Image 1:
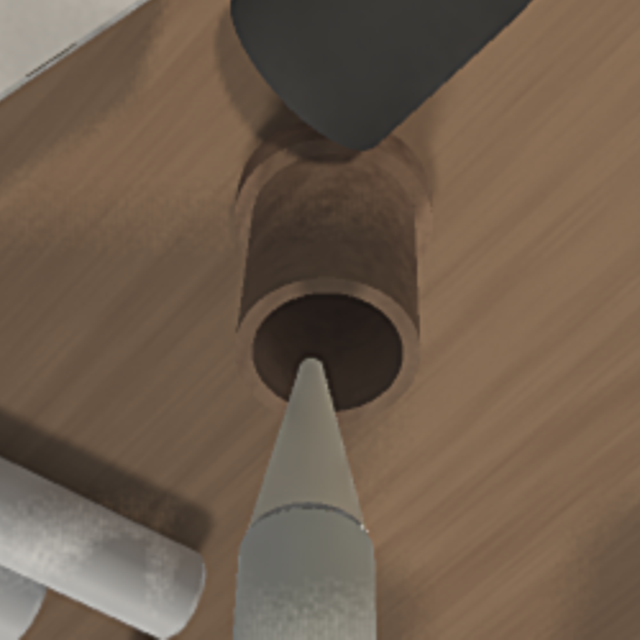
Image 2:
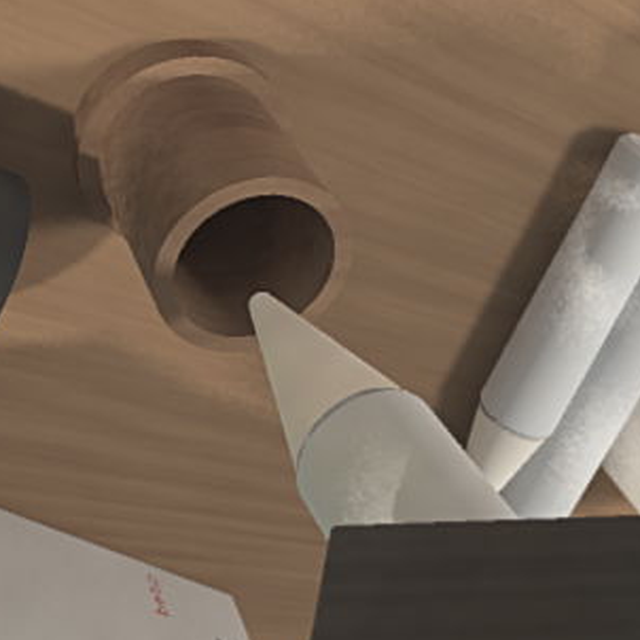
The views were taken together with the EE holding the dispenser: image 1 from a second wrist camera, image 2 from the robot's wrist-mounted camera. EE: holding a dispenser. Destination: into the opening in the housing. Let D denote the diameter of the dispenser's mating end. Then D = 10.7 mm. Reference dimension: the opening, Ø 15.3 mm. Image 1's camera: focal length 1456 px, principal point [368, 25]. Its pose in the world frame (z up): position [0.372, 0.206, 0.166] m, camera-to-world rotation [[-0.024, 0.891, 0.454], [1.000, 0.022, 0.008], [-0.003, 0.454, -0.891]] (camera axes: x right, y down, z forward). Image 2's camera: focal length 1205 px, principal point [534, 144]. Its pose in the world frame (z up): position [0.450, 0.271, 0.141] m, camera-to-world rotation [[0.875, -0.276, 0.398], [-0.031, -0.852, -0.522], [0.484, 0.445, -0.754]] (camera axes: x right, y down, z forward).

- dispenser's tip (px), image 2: [260, 302]
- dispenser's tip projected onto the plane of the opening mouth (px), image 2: [249, 283]
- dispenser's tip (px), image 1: [311, 366]
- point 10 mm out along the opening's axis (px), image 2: [292, 328]
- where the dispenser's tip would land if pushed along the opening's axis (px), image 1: [312, 345]

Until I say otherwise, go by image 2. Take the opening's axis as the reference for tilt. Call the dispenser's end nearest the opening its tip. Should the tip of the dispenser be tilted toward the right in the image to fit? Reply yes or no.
yes

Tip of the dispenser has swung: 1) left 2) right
1
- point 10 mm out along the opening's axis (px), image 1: [324, 422]
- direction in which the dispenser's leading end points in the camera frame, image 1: [-0.02, -0.50, 0.86]
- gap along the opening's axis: 3.2 mm
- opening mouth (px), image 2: [256, 267]

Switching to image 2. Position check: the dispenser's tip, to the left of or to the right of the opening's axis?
left

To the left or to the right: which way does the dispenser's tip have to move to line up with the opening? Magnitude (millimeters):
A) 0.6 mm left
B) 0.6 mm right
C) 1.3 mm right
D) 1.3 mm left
C

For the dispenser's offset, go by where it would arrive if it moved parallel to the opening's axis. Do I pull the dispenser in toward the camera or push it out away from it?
Pull it in toward the camera, 1.3 mm.
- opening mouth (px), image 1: [327, 353]
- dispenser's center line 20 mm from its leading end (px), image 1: [307, 528]
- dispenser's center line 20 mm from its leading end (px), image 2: [352, 432]
